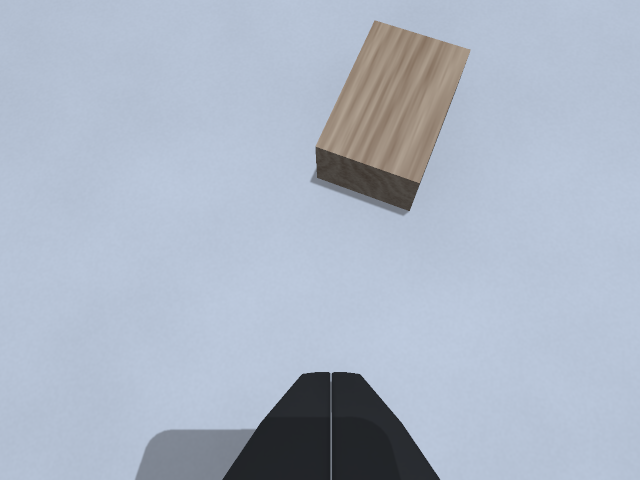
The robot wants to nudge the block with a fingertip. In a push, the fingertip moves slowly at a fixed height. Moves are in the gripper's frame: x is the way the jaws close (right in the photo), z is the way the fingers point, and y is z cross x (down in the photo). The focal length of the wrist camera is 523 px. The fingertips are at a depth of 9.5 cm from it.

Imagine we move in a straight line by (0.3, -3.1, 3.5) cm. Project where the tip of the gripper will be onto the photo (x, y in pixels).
(342, 157)

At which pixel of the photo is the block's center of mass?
(392, 115)

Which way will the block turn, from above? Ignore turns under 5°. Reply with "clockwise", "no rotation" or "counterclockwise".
clockwise
